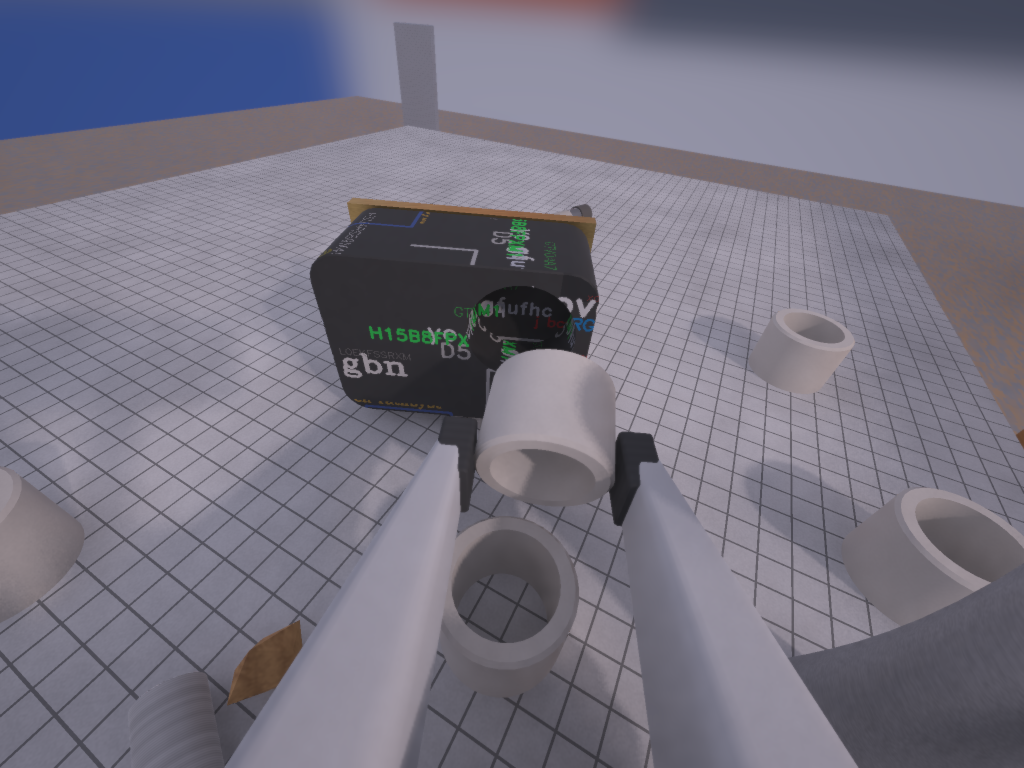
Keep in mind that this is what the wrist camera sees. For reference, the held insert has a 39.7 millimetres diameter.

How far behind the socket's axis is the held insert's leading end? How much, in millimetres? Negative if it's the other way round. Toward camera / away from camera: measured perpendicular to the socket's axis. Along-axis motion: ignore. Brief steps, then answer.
Leading end at [552, 392], socket at [520, 335]
Gap along the axis ≈ 26.6 mm
Pushed straight in, it lands at [551, 344]
Its miss has a component of 8.2 px away from the viewer
Scale that way ≈ 2.2 px/mm
Offset = 8.2 / 2.2 = 3.7 mm
So: 3.7
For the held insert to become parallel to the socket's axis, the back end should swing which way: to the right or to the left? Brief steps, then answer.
Leading end at [552, 392]
30 mm back along its center line: [541, 475]
If it were straight, that would be at [554, 468]
The difference has a component of 11.8 px to the left
At about 3.65 px/mm, that's 11.8 / 3.65 = 3.2 mm
Its back end leans asin(3.2 / 30) = 6° that way, so its leading end points to the right
So: right
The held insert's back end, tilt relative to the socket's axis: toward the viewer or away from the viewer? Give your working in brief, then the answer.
If it were straight, the held insert would be seen about 43° from end-on
It's seen about 51° from end-on
Its back end leans 51 - 43 = 8° away from the viewer, so its leading end points toward the viewer
So: away
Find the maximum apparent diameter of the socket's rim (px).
110
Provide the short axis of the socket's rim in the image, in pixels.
90
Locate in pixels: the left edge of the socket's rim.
[466, 334]
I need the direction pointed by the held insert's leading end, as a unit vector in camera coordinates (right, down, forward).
[0.17, -0.76, 0.63]
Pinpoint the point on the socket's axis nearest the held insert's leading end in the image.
[516, 383]
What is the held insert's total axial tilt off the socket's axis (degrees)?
10
